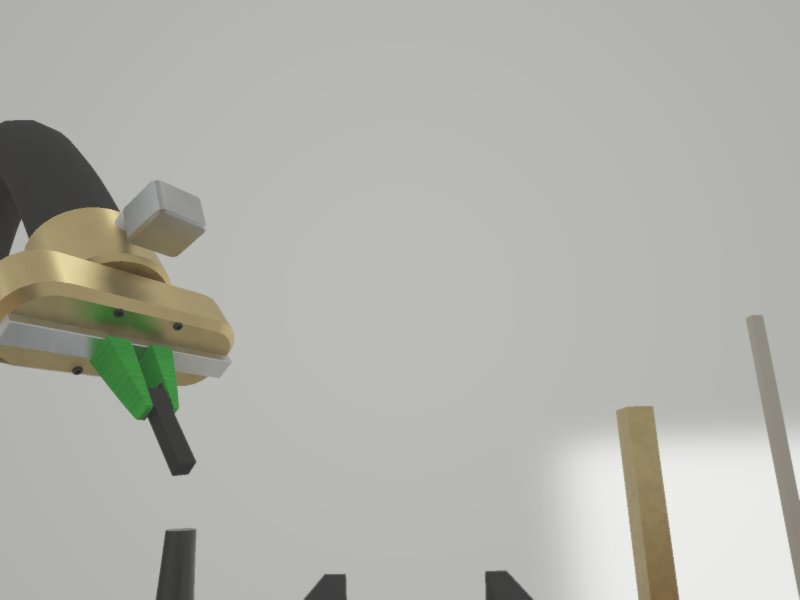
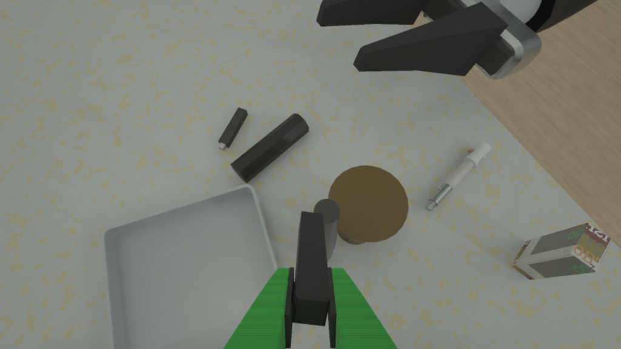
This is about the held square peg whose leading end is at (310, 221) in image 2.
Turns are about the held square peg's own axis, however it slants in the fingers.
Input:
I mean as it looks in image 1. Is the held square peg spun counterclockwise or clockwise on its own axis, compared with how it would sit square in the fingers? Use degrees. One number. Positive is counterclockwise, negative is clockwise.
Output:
8
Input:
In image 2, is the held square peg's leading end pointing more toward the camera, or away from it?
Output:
Away
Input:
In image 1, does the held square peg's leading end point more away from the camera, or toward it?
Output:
Toward
